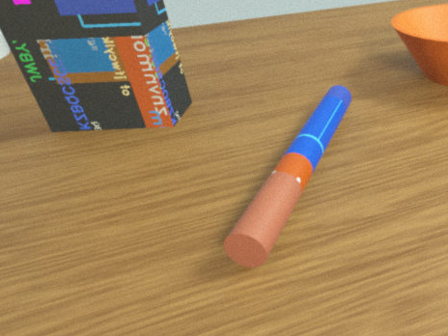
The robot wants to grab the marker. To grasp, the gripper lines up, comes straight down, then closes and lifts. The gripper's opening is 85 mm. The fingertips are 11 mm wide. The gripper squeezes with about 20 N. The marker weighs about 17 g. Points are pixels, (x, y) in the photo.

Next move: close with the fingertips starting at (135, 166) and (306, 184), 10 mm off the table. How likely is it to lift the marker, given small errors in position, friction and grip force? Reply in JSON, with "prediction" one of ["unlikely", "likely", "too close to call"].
{"prediction": "too close to call"}
